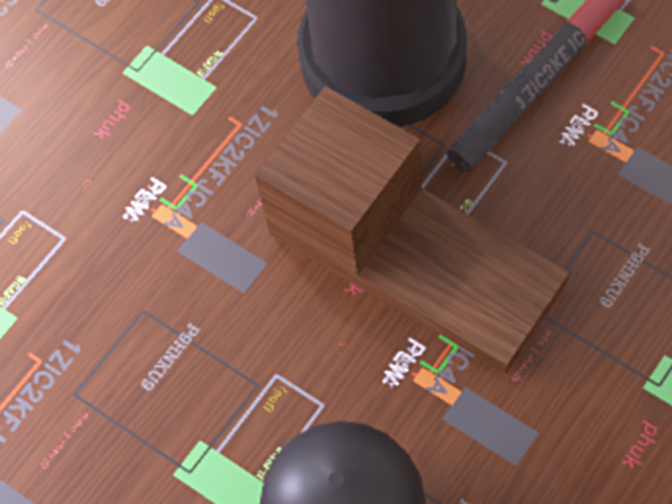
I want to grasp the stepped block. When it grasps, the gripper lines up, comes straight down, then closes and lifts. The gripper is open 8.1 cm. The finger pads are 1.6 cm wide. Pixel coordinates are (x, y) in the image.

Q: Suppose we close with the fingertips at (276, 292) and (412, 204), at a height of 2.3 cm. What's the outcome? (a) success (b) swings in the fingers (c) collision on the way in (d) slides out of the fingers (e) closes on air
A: c
